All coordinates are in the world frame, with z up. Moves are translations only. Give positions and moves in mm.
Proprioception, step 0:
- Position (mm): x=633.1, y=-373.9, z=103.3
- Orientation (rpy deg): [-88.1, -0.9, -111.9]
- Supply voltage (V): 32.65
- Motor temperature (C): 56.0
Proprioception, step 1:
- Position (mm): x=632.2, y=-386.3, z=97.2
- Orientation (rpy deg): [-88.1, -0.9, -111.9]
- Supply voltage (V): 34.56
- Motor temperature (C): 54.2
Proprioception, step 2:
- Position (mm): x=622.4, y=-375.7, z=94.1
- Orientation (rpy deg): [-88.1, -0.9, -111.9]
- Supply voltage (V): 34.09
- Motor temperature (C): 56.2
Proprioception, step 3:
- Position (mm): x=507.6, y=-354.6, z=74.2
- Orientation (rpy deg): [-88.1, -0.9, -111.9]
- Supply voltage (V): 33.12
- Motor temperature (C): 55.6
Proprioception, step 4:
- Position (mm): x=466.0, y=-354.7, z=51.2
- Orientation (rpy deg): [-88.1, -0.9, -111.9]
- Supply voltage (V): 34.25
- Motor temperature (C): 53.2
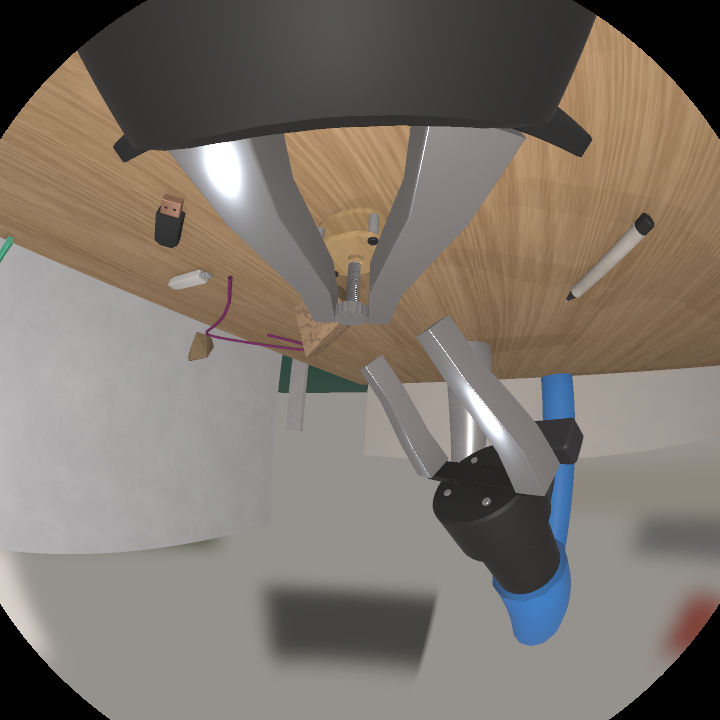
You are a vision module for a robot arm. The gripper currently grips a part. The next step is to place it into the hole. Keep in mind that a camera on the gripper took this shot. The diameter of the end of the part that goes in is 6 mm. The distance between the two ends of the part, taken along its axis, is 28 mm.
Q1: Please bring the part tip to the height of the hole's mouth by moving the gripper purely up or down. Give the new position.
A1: x=466.0, y=-354.7, z=40.5
